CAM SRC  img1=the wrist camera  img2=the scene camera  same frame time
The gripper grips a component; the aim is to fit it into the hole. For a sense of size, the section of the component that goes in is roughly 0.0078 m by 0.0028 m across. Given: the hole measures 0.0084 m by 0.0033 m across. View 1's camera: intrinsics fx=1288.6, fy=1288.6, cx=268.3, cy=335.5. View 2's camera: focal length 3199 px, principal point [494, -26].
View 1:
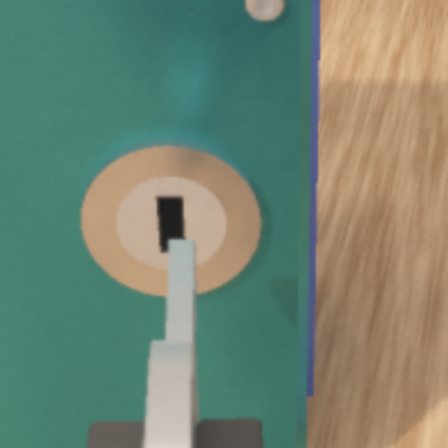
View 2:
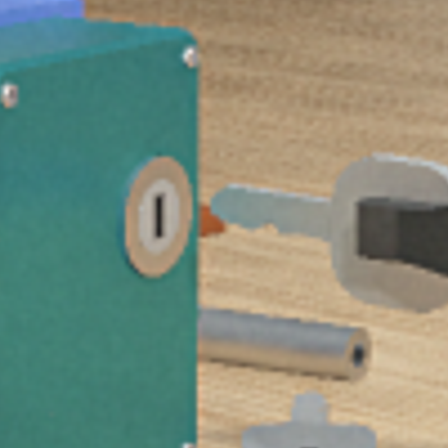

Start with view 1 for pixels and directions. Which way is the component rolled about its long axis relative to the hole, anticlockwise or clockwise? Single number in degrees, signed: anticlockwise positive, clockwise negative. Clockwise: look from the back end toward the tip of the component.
0
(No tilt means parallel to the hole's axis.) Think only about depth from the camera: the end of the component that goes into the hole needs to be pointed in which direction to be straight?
Away from the camera
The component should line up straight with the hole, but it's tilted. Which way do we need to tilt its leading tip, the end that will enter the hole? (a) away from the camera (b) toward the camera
a
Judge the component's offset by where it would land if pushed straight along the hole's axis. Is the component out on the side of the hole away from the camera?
No
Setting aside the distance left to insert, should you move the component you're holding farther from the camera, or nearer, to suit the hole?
Farther
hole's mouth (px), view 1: [171, 224]
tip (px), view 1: [183, 251]
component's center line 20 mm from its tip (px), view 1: [181, 364]
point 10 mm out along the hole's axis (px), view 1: [168, 270]
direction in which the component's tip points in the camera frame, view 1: [-0.03, -0.64, 0.76]
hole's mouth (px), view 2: [159, 216]
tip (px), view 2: [214, 203]
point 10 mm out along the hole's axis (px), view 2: [203, 222]
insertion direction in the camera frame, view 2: [-0.88, -0.07, 0.47]
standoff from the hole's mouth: 11.0 mm
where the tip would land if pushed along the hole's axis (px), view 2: [165, 197]
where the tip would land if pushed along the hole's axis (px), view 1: [186, 201]
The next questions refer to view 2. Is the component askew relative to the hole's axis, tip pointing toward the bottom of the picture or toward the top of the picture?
up
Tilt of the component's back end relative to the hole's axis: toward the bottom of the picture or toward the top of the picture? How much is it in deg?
2° down
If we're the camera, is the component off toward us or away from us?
away from us
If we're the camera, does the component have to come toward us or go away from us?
toward us
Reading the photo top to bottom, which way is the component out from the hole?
Toward the top
